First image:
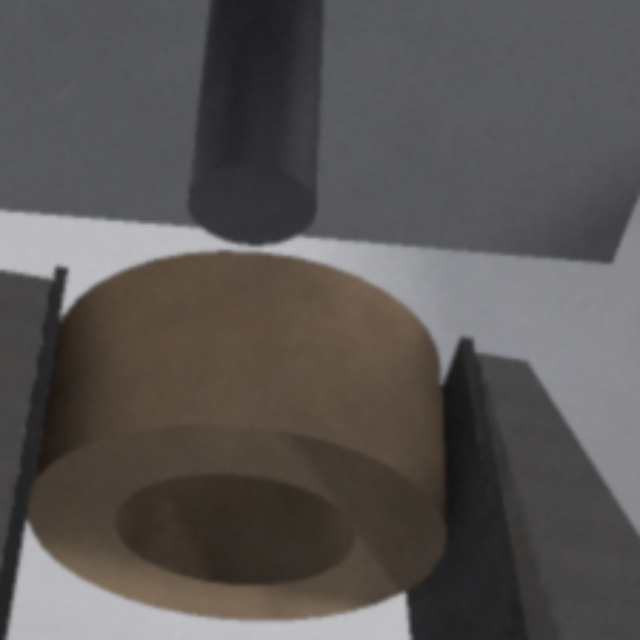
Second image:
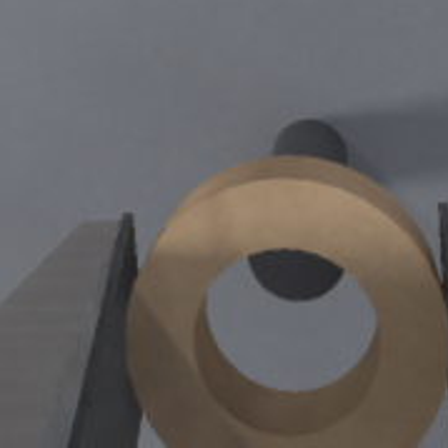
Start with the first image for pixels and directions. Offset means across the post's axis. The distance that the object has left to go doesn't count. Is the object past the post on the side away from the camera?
No
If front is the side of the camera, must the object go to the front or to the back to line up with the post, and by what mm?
To the back, 1.4 mm.
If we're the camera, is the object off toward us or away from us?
toward us
